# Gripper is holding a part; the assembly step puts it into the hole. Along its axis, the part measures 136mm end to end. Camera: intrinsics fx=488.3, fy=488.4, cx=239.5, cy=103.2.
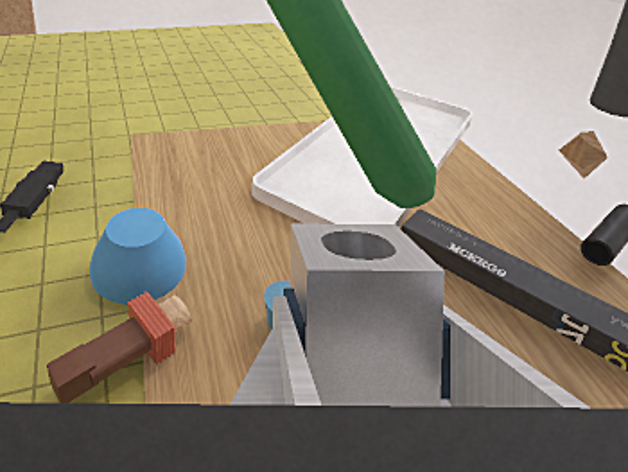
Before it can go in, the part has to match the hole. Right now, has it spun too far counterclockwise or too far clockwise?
counterclockwise

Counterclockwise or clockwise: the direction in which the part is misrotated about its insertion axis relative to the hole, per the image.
counterclockwise

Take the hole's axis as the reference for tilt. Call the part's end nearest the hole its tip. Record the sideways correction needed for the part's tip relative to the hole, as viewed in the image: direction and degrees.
Left, 29°

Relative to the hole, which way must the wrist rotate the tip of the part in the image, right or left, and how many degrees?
Left, 29 degrees

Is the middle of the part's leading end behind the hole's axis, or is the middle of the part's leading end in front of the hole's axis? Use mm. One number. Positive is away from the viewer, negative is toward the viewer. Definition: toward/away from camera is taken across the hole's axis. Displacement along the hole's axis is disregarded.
-11.2

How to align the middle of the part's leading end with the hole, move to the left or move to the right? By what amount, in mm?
10.3 mm left

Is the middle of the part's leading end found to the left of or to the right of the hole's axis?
Right

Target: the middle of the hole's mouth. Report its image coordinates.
(357, 244)

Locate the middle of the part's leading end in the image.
(415, 199)

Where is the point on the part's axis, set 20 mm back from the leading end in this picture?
(359, 99)

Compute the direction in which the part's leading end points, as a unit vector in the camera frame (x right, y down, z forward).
[0.50, 0.87, 0.03]

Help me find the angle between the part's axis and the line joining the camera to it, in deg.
70

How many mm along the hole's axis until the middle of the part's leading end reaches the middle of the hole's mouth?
12.7 mm

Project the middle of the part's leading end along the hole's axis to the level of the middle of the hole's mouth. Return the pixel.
(413, 271)

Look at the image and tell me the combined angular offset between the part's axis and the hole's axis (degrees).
30
